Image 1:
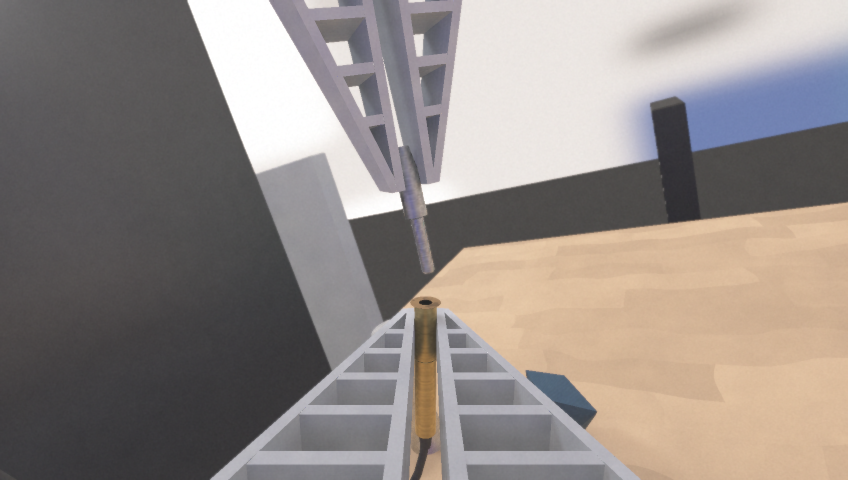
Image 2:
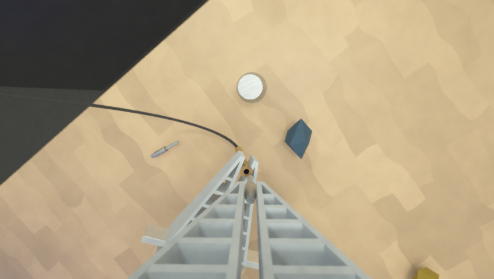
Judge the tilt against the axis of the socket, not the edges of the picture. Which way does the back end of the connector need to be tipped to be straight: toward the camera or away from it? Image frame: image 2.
The back end needs to be tipped away from the camera.
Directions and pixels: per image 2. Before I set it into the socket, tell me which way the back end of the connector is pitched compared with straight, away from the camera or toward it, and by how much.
Toward the camera by 12°
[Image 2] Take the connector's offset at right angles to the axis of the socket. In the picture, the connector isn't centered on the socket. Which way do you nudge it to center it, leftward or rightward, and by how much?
Leftward, 1 mm
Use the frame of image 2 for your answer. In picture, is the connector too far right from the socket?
Yes
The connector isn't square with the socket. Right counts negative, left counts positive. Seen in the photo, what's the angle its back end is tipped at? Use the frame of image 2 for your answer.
6°
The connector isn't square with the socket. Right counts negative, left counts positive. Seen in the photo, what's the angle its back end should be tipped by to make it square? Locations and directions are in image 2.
-6°
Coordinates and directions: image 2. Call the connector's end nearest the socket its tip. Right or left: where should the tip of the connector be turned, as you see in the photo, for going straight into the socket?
left
